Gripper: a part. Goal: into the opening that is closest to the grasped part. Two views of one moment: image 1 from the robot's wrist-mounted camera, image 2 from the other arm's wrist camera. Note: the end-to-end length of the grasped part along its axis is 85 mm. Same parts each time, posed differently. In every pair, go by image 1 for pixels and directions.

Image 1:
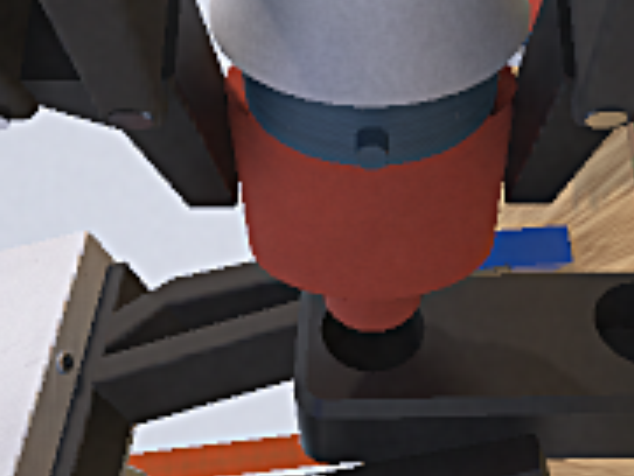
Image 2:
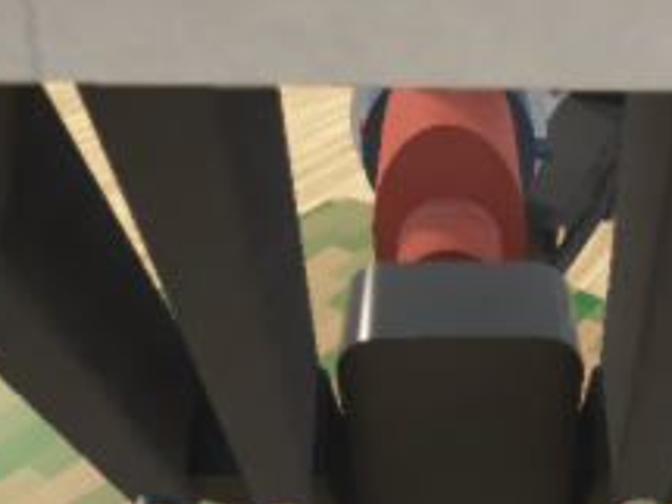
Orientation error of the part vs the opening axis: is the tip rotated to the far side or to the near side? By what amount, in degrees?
0 deg
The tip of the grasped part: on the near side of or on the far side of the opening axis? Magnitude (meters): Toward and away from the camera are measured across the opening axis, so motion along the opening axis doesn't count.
0.0000 m
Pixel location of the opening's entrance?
(373, 327)
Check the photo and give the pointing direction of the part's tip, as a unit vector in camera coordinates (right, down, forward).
[-0.03, 0.71, 0.70]

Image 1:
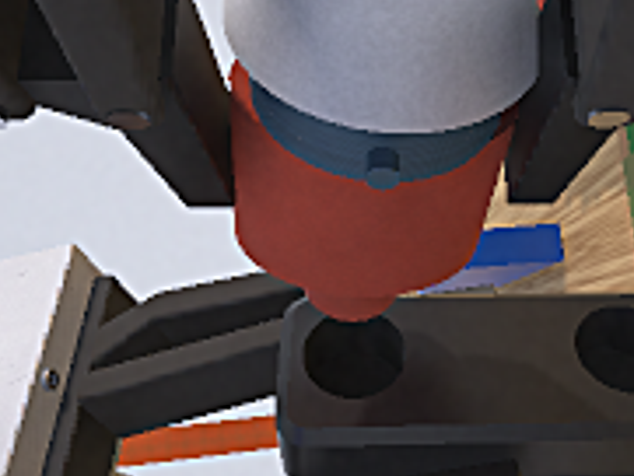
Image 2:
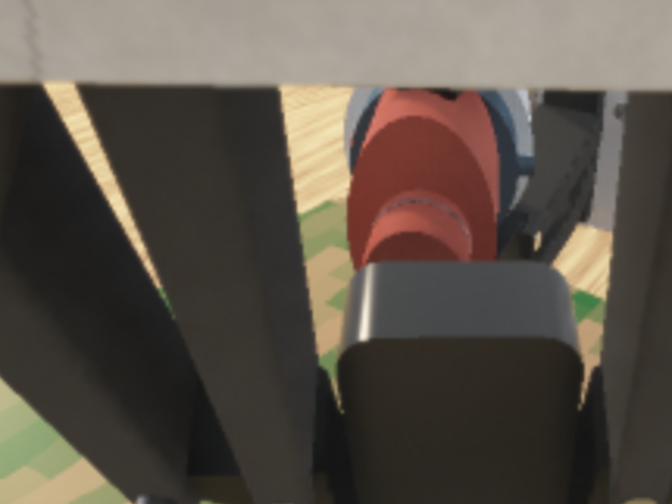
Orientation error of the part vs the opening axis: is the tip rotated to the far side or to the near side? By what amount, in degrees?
3 deg to the far side
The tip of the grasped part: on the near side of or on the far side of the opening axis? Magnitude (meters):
0.0060 m to the far side
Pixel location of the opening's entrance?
(354, 352)
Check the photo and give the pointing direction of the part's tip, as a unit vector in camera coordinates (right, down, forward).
[-0.13, 0.65, 0.75]
